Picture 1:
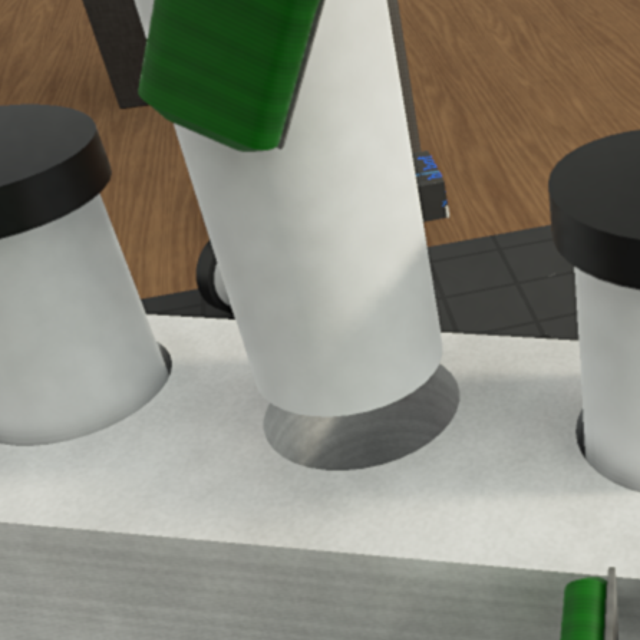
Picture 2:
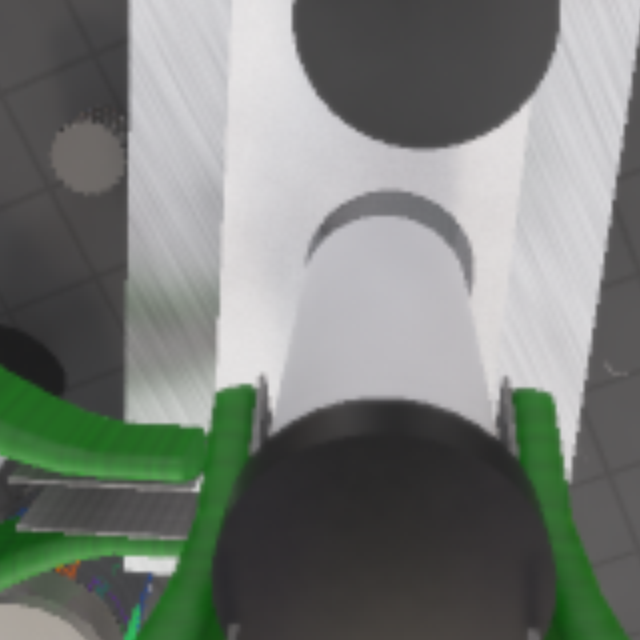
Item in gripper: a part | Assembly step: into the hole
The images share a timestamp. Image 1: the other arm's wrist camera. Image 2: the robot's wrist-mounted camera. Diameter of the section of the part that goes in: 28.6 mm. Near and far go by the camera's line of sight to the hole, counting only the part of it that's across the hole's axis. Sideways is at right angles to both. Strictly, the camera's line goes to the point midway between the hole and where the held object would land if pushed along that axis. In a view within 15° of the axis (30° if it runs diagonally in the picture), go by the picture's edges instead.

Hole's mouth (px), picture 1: [363, 405]
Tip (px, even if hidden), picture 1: [351, 363]
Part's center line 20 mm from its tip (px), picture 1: [325, 251]
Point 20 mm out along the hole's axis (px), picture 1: [338, 301]
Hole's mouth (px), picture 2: [389, 271]
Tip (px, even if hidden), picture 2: [384, 291]
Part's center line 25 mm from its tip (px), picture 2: [383, 355]
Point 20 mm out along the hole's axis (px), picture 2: [390, 315]
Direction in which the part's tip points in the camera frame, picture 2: [0.03, -0.27, 0.96]
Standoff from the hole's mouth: 9.2 mm
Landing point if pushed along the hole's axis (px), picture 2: [384, 272]
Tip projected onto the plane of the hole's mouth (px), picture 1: [362, 409]

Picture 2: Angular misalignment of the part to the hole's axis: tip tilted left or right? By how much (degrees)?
0°

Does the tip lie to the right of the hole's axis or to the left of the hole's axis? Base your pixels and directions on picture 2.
Left

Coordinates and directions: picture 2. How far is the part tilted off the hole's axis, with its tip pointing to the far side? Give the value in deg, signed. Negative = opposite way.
0

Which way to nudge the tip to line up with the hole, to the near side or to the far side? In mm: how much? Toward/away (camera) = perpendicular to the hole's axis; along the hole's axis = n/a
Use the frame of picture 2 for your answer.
0.2 mm to the near side

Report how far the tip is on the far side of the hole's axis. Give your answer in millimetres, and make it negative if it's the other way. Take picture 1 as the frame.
-1.0

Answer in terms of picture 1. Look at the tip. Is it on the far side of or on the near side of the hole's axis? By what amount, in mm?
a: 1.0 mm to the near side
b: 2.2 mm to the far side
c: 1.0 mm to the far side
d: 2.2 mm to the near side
a
